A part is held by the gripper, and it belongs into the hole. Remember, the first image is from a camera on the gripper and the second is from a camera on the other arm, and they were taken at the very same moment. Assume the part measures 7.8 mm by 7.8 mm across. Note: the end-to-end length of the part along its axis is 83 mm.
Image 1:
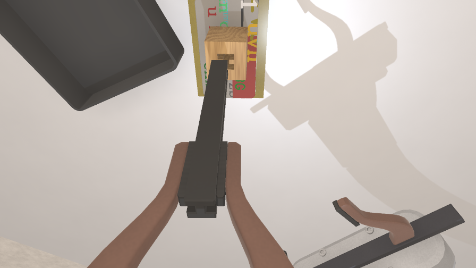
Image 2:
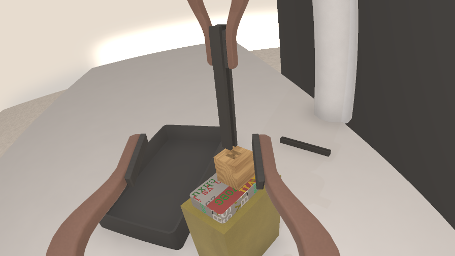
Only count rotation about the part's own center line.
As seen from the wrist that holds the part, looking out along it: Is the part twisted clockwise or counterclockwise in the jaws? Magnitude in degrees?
0.0°

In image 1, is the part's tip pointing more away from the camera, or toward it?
Away
